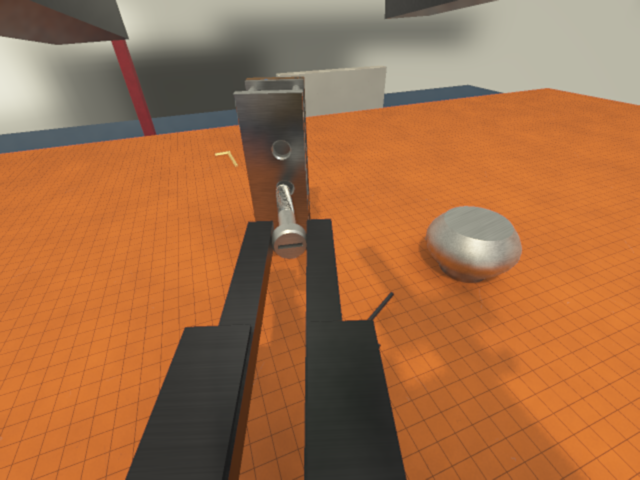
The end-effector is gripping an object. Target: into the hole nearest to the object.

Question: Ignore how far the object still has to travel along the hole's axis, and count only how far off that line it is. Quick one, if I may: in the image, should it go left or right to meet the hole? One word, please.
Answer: right
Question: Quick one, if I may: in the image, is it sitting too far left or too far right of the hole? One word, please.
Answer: left
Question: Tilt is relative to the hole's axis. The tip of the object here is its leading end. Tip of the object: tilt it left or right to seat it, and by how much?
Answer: Right by 7°
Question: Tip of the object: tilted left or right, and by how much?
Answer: Left by 7°
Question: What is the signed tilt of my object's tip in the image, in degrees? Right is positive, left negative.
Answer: -7°
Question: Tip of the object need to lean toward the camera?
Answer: Yes
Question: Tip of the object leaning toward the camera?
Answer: No
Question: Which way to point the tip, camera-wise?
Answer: Toward the camera.
